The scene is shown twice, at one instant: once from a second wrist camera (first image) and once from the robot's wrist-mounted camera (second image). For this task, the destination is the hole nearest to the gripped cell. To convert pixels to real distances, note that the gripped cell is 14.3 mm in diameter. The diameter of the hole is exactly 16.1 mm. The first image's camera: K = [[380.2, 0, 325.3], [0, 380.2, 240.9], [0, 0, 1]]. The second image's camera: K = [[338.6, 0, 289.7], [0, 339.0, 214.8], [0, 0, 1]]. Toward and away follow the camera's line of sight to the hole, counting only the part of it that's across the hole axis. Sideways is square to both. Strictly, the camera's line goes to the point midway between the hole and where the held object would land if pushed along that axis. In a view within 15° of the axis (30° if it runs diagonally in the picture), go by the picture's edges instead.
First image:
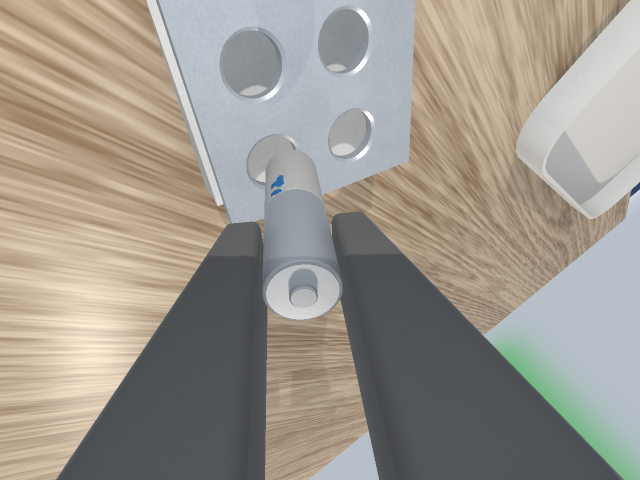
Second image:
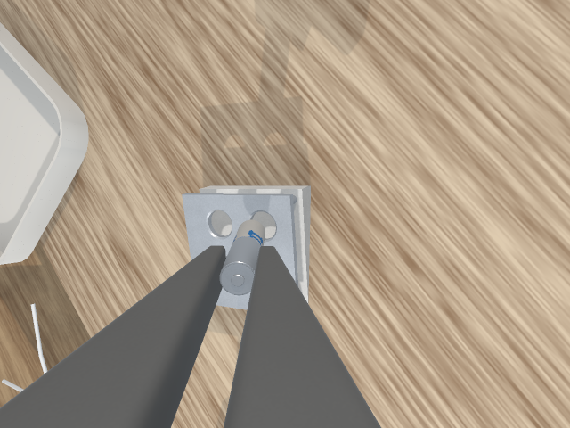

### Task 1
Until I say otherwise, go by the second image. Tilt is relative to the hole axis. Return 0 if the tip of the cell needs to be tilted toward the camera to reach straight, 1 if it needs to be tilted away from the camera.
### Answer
0
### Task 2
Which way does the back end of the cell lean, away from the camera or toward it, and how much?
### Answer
Toward the camera, 17 degrees.
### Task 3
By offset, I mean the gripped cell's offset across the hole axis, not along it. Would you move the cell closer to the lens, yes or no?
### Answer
Yes
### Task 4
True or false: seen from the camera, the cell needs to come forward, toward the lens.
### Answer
True
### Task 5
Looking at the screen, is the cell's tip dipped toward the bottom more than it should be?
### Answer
No
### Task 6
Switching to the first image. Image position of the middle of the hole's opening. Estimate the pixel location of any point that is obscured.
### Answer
(275, 163)
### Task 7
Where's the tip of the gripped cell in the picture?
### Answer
(291, 173)
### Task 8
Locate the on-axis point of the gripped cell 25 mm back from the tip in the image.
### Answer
(295, 219)
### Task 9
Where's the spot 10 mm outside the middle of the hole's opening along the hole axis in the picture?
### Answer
(288, 176)
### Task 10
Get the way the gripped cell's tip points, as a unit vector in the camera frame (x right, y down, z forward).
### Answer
[-0.12, -0.57, 0.82]
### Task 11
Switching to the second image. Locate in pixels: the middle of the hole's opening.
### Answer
(261, 226)
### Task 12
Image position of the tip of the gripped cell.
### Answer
(251, 232)
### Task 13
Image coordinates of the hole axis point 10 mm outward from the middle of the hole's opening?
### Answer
(253, 231)
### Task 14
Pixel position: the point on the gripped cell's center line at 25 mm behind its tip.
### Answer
(246, 252)
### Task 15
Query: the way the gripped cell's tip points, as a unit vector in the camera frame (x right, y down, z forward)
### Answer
[0.00, -0.30, 0.95]
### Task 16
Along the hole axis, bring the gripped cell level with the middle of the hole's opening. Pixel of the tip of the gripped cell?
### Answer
(260, 227)
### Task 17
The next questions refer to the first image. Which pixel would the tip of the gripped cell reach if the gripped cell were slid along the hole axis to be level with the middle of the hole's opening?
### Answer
(277, 160)
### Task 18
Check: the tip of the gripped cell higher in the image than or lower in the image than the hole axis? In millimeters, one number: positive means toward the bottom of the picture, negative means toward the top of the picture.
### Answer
-1.2
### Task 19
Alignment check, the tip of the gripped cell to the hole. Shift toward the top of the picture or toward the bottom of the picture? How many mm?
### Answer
1.2 mm down
